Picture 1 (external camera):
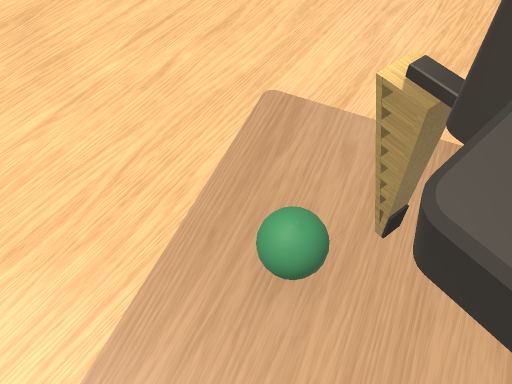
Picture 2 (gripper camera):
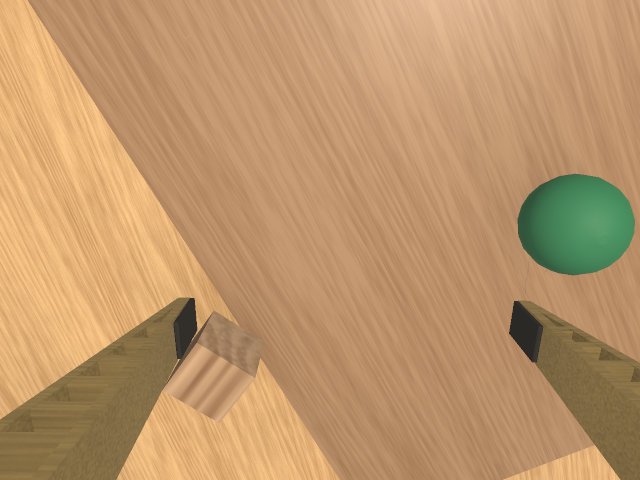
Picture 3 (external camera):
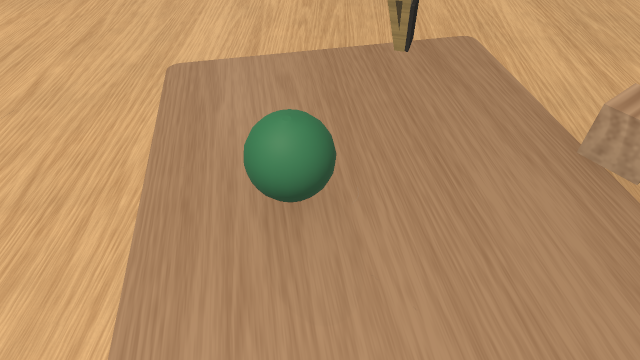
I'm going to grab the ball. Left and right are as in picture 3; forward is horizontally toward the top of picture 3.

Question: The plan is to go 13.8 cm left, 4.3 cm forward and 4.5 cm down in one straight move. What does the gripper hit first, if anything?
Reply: The ball
